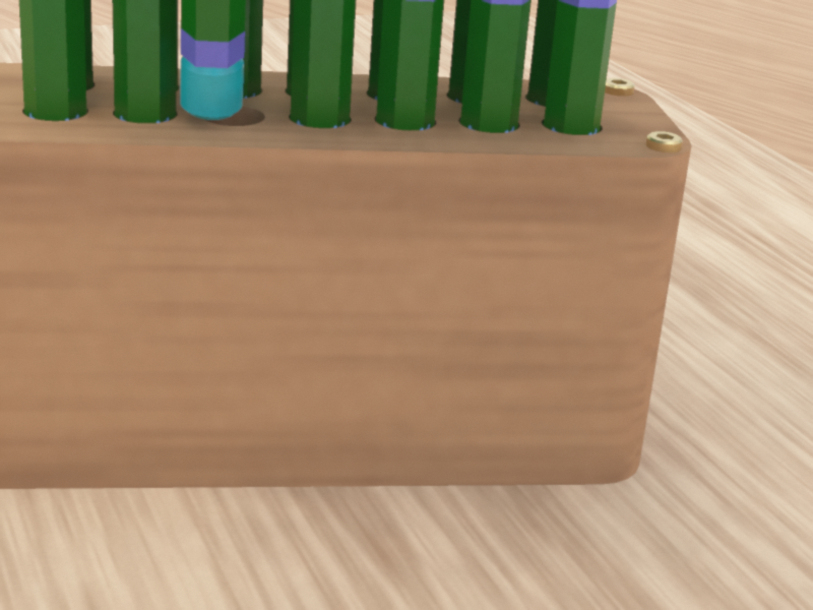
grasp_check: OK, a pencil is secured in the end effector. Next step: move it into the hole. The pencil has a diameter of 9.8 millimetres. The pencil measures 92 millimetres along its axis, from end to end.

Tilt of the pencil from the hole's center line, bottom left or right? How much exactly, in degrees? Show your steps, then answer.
Bottom at (211, 108)
10 mm back along its center line: (212, 50)
If it were straight, that would be at (211, 47)
The difference has a component of 0.6 px right
At about 6.48 px/mm, that's 0.6 / 6.48 = 0.1 mm
Its tail end leans asin(0.1 / 10) = 1° that way, so its bottom points left
=> Left, 1°
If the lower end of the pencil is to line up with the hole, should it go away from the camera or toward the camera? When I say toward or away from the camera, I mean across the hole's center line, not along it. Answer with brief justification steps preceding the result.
Bottom at (211, 108), hole at (233, 115)
Gap along the axis ≈ 2.1 mm
Pushed straight in, it lands at (211, 121)
Its miss has a component of 6.1 px toward the camera
Scale that way ≈ 2.0 px/mm
Offset = 6.1 / 2.0 = 3.0 mm
=> Away
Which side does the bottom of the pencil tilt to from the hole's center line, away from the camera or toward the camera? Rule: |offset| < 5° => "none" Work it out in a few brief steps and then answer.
If it were straight, the pencil would be seen about 72° from end-on
It's seen about 63° from end-on
Its tail end leans 72 - 63 = 9° toward the camera, so its bottom points away from the camera
=> Away
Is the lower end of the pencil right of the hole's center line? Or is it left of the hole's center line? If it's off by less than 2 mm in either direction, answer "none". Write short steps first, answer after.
Bottom at (211, 108), hole at (233, 115)
Gap along the axis ≈ 2.1 mm
Pushed straight in, it lands at (211, 121)
Its miss has a component of 22.2 px left
Scale that way ≈ 6.27 px/mm
Offset = 22.2 / 6.27 = 3.5 mm
=> Left
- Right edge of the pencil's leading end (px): (235, 109)
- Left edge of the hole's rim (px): (201, 114)
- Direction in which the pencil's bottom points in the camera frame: [-0.09, 0.82, 0.57]
